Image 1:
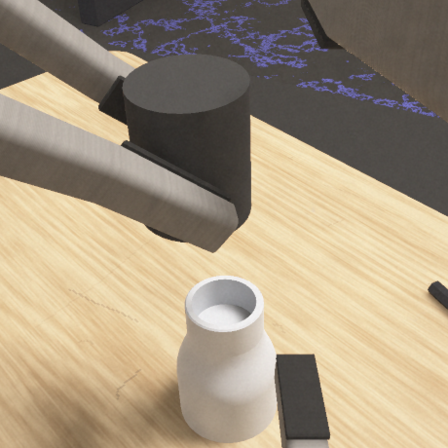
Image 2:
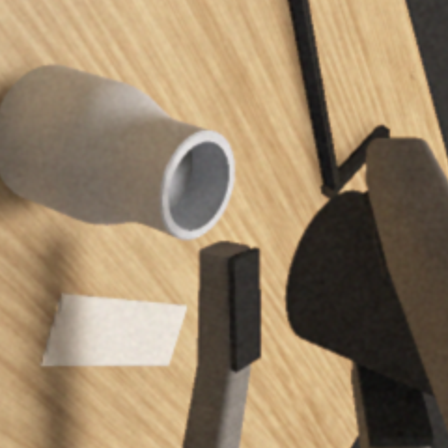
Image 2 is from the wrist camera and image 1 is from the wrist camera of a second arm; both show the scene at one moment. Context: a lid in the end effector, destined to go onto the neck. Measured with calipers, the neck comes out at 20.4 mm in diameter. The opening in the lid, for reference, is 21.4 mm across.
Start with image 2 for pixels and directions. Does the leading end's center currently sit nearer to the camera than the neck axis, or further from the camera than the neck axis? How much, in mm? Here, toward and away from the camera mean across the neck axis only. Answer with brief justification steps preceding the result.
Image 2: leading end at [331, 266], neck at [200, 186]
Image 1: leading end at [195, 207], neck at [223, 301]
Let g be the gap along the axis, d the offset away from image 2's camera, and s the offset downward in image 2
s ≈ 5.0 mm
In image 2 it looks 23.8 mm out along the axis: 0.79 g + 0.61 d - 0.01 s = 23.8
In image 1 it looks -5.4 mm across the axis (right is positive): 0.9 d - 0.43 s = -5.4
Solving: g = 33.0 mm, d = -3.6 mm
Answer: 3.6 mm nearer
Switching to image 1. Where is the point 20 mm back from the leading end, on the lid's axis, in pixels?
[189, 130]
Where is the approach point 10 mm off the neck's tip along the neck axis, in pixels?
[222, 272]
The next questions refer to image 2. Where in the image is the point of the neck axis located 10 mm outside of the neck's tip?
[242, 201]
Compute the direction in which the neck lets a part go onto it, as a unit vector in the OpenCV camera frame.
[-0.78, -0.33, 0.54]
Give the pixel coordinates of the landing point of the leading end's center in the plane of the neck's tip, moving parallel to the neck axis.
[179, 209]
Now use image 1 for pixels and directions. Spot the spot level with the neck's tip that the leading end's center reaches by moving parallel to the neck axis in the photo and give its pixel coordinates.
[203, 310]
